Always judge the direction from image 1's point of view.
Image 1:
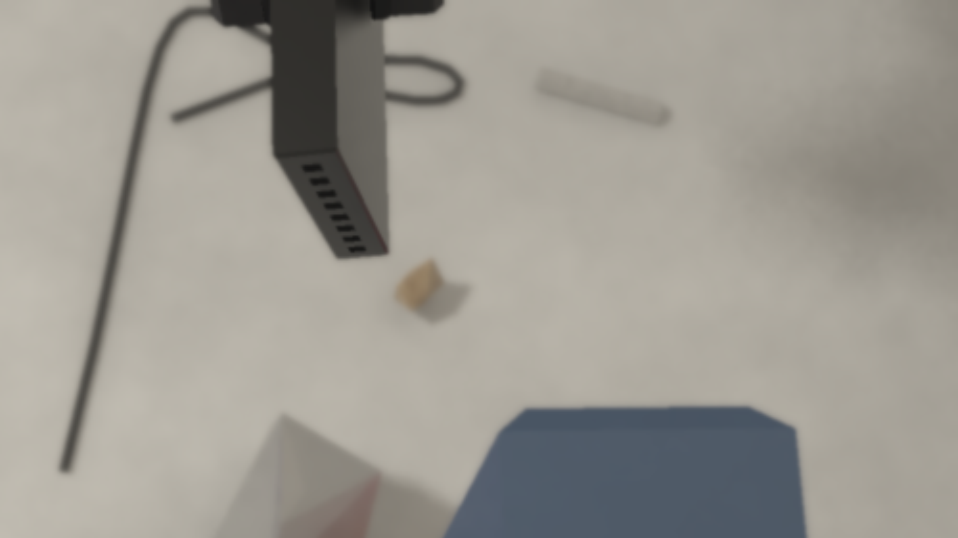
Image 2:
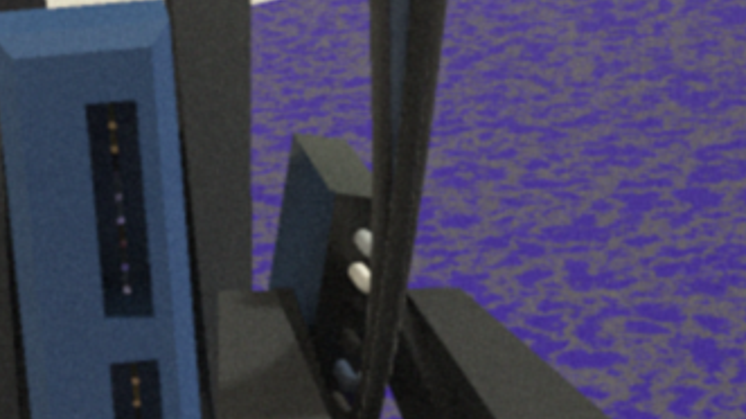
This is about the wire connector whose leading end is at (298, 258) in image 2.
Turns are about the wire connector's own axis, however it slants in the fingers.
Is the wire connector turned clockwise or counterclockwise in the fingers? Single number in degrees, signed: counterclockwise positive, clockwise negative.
8

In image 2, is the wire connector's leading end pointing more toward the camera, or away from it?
Away

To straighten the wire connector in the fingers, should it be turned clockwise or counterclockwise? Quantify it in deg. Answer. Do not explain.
8° clockwise
